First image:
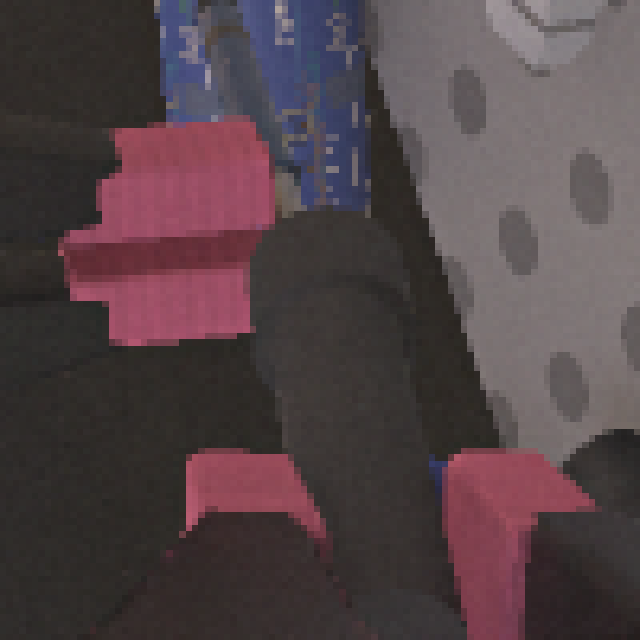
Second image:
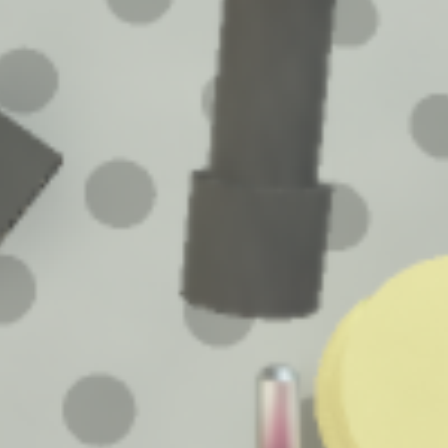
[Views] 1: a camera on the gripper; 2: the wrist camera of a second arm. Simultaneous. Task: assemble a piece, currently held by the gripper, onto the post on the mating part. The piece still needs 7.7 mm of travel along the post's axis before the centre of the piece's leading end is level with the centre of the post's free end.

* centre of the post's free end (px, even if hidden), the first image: (302, 280)
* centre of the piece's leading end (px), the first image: (325, 276)
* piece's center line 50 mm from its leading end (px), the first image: (370, 542)
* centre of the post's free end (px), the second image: (278, 366)
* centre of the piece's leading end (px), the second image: (249, 302)
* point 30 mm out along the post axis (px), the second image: (279, 119)
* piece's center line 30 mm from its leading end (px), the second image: (273, 56)
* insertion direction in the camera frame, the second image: [0.02, 0.98, 0.22]
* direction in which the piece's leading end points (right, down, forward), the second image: [-0.07, 0.96, 0.26]
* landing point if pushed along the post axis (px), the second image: (249, 363)
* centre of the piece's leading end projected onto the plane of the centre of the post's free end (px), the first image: (316, 250)
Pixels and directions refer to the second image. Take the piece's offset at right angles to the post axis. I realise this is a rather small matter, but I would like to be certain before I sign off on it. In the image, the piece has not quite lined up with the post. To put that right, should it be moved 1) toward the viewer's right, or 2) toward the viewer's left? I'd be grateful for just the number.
1
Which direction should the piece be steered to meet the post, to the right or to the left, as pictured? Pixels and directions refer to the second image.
It should be steered to the right.
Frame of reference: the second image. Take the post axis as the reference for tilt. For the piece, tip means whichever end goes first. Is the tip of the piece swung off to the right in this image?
No.
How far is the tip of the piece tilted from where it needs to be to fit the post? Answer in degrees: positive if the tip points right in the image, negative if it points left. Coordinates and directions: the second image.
-6°
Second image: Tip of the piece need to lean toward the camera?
Yes
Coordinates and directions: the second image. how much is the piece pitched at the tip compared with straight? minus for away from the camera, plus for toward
-2°
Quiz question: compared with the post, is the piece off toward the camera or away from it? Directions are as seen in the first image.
Toward it
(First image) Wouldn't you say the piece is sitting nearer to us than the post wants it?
Yes
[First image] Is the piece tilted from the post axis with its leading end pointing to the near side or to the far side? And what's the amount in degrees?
near side, 5°
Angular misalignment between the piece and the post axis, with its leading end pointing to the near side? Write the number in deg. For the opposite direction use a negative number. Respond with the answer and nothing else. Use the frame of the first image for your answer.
5
